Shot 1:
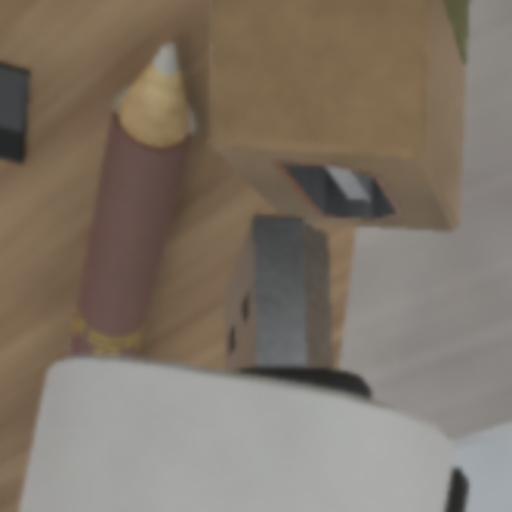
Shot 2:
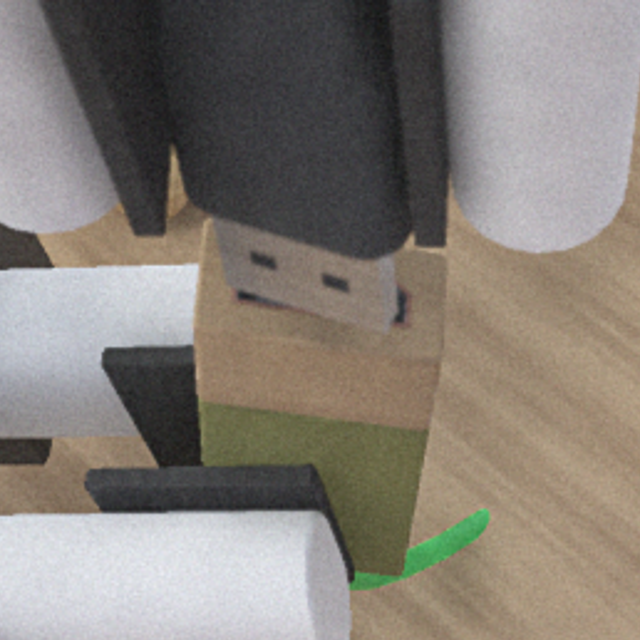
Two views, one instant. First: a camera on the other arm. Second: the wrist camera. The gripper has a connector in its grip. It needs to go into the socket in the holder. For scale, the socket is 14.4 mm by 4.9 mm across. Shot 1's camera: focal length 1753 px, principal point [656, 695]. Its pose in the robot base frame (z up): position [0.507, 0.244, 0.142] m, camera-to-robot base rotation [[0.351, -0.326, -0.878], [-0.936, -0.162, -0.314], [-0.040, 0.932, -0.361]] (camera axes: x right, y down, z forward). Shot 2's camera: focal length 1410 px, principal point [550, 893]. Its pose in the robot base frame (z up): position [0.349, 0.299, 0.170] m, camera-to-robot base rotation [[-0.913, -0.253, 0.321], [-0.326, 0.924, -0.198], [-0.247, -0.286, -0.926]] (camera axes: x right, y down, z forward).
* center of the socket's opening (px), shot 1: [345, 193]
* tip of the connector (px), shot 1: [276, 256]
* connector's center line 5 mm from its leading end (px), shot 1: [278, 338]
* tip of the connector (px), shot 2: [317, 293]
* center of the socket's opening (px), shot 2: [323, 288]
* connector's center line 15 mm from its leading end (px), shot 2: [293, 134]
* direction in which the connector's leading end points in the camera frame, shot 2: [-0.04, 0.38, 0.93]
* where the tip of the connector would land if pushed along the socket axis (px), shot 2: [315, 325]
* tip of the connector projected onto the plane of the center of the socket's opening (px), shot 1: [278, 188]

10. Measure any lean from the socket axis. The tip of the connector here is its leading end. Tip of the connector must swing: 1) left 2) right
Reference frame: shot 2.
1

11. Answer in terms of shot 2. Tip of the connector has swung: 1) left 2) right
2

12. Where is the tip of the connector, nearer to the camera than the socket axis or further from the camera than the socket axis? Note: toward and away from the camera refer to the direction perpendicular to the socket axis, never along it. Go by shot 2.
nearer

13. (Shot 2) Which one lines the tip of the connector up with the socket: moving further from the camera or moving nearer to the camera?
further

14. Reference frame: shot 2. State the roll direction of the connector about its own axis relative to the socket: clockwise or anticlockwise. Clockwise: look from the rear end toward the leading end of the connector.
clockwise

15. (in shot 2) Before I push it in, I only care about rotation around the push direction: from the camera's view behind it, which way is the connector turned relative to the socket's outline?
Clockwise

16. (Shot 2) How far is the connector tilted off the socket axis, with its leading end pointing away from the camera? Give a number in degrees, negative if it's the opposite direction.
-6

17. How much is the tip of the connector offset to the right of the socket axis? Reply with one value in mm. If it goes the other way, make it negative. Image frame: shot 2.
-0.5

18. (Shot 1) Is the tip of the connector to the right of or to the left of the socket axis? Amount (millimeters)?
3.8 mm left

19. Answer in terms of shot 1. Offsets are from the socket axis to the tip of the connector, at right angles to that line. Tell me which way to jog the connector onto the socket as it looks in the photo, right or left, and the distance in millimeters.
Right, 3.8 millimeters

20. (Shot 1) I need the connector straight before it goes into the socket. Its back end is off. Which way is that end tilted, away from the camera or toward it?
Toward the camera.

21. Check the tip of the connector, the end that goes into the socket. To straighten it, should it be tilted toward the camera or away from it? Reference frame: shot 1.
Toward the camera
